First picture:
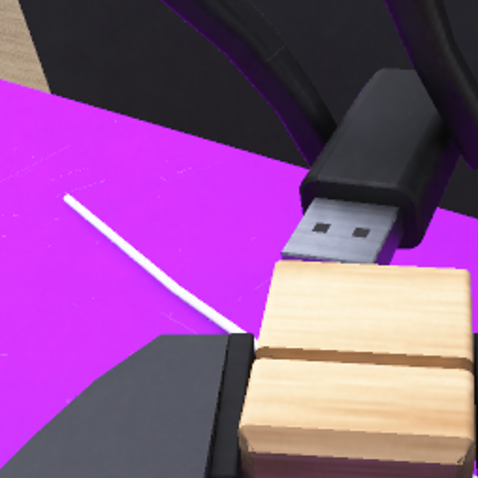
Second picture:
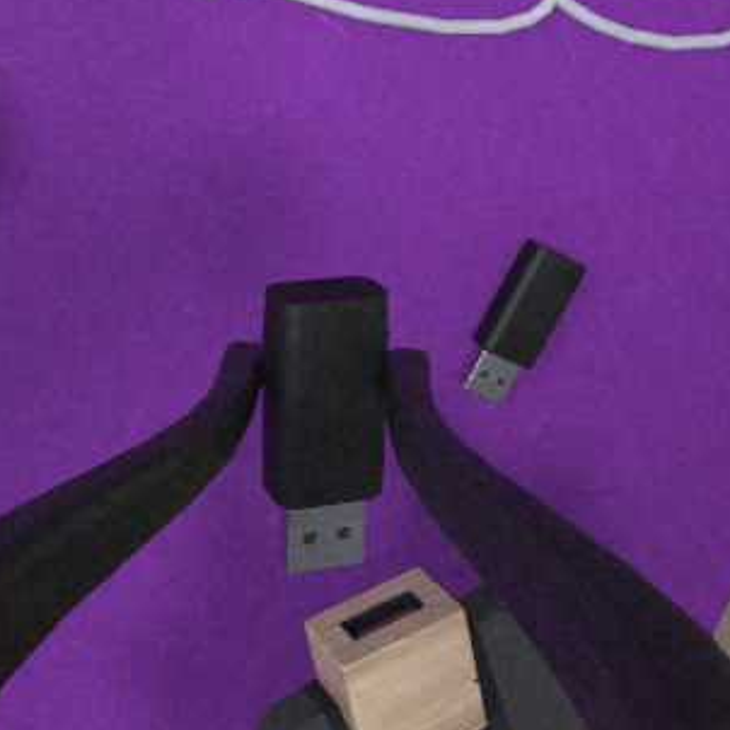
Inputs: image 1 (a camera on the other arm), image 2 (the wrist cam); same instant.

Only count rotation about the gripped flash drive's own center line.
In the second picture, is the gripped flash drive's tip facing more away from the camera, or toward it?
Away

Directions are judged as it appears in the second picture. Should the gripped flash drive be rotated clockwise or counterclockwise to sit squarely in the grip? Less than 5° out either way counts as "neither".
Clockwise
